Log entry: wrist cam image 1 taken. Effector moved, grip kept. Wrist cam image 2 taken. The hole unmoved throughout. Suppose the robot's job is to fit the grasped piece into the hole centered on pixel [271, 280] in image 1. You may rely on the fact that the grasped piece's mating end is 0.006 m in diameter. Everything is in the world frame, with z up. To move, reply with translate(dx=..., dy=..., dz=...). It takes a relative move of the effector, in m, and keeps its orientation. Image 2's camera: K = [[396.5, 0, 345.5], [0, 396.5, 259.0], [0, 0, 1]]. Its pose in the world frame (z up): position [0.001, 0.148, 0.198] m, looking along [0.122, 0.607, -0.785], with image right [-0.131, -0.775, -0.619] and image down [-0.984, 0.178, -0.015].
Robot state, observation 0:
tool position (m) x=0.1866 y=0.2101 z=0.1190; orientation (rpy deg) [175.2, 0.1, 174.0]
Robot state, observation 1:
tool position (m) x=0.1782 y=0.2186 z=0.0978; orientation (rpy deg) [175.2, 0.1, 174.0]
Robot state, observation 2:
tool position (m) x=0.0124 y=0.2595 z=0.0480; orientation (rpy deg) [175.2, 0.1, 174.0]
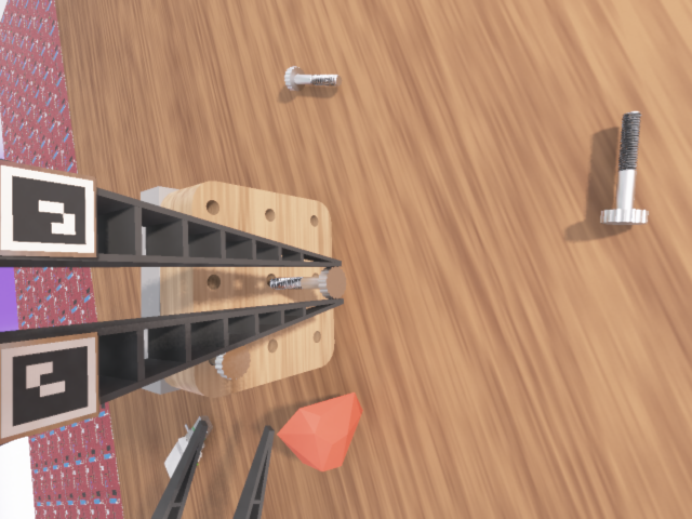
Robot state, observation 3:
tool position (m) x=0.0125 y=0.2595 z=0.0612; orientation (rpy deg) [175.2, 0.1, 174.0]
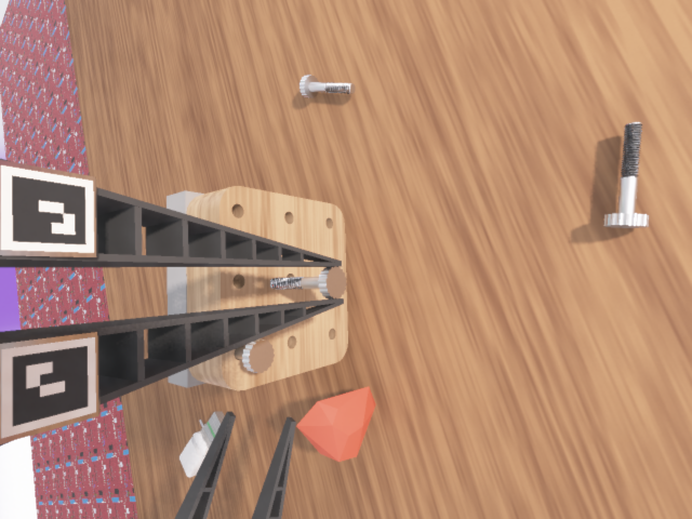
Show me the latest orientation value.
[175.2, 0.1, 174.0]

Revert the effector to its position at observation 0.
translate(dx=0.1741, dy=-0.0494, dz=0.0578)
